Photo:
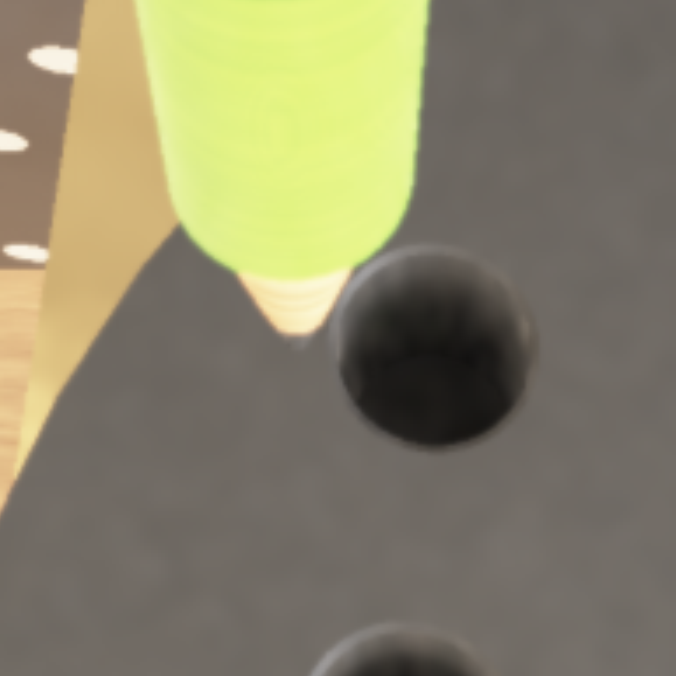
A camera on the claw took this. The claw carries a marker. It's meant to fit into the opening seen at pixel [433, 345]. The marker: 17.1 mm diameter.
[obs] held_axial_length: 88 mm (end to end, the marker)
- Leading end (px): x=297, y=340
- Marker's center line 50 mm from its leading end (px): x=286, y=91
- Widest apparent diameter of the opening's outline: 198 px
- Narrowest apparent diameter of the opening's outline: 190 px
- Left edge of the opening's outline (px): x=335, y=348
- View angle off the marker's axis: 18.4°
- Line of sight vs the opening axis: 13.9°
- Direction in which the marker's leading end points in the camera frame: [0.07, 0.51, 0.86]
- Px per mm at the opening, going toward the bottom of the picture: 10.4
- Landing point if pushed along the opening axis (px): x=309, y=392

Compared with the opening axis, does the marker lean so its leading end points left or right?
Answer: Left

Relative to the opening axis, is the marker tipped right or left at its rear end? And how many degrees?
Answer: Right, 2.3°

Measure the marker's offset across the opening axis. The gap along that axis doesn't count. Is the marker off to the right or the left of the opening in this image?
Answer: The left

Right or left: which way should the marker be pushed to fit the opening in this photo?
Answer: It should be pushed to the right.

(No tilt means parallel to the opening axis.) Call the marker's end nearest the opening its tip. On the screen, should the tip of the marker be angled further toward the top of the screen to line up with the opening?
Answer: Yes

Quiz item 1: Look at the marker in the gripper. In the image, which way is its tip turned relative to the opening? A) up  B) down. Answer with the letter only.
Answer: B

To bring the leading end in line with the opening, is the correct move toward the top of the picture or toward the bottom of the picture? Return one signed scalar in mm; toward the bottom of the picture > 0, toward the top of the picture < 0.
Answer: -4.1
